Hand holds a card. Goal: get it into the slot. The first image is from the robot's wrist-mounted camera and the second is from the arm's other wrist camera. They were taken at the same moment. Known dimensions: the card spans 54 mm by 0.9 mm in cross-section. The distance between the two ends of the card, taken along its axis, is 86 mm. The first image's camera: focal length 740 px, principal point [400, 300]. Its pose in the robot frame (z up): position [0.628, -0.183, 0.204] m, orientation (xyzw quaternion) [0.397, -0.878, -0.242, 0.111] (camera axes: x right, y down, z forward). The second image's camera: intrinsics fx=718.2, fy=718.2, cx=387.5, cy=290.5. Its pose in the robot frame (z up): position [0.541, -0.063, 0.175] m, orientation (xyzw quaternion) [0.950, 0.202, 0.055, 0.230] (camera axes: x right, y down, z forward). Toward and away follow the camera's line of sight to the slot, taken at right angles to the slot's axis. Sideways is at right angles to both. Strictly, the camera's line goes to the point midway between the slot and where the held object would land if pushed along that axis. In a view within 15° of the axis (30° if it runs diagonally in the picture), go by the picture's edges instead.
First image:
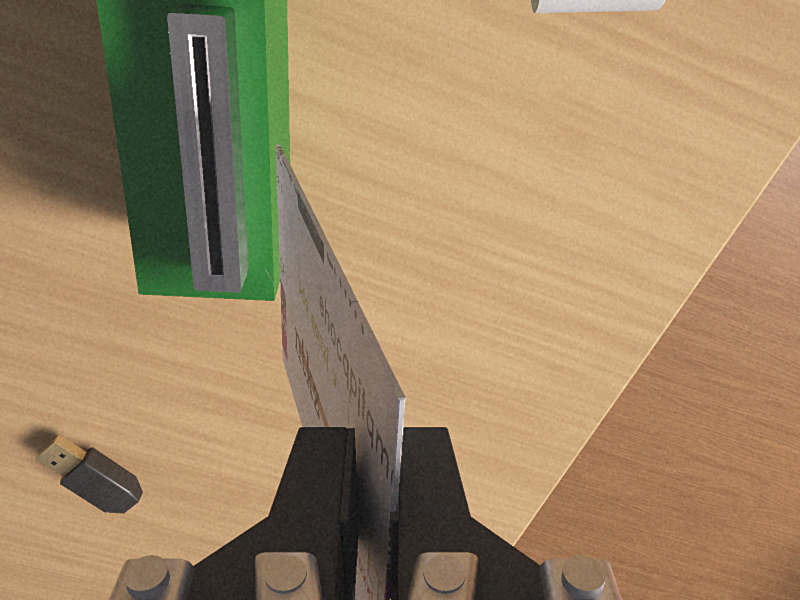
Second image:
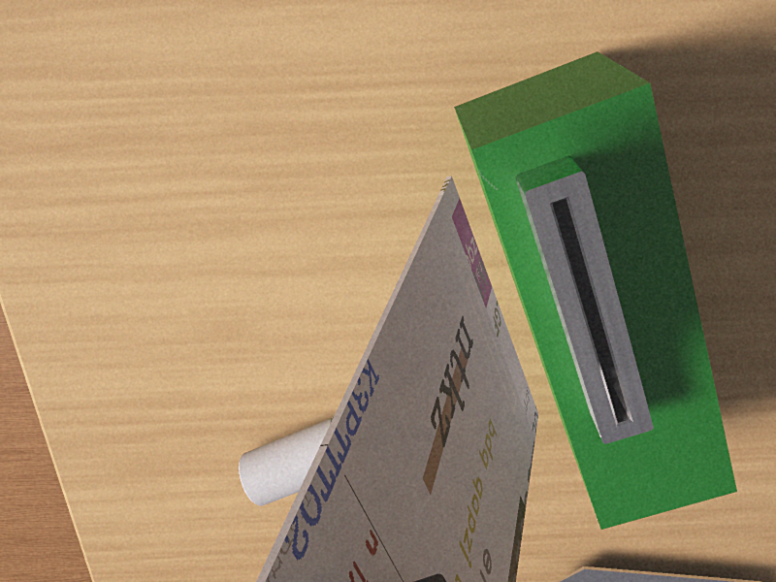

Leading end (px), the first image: [281, 260]
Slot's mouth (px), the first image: [207, 166]
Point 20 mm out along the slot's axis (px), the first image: [185, 202]
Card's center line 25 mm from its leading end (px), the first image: [302, 318]
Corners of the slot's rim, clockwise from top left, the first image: [190, 36], [204, 37], [222, 276], [210, 275]
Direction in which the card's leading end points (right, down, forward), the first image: [-0.29, -0.50, 0.81]
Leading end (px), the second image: [496, 305]
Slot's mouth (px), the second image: [594, 321]
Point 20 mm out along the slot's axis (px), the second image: [624, 376]
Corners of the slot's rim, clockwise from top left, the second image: [552, 204], [566, 199], [630, 420], [618, 424]
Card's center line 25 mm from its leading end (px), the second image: [475, 392]
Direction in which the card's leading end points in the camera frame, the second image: [0.26, -0.54, 0.80]
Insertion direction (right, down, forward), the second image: [-0.01, -0.46, 0.89]
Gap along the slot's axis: 10.6 mm
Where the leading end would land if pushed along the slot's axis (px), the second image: [489, 279]
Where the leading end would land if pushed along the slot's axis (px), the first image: [287, 239]

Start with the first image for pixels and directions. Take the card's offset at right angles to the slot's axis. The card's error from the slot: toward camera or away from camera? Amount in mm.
Away from camera, 8.8 mm.

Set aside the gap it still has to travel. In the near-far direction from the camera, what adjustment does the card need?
Move it nearer the camera.

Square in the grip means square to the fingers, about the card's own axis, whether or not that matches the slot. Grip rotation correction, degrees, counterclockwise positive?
+3.3°

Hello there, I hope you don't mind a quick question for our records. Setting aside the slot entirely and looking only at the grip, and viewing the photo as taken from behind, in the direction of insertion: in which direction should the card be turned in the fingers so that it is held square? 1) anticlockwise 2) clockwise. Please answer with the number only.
1

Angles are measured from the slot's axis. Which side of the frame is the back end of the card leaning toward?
Right

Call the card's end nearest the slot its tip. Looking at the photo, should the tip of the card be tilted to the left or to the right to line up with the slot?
To the right.
